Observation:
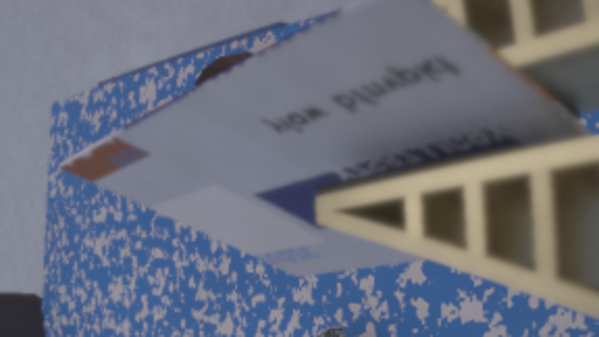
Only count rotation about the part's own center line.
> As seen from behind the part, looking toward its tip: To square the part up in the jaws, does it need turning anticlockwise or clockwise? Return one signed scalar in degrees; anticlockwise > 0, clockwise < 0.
19
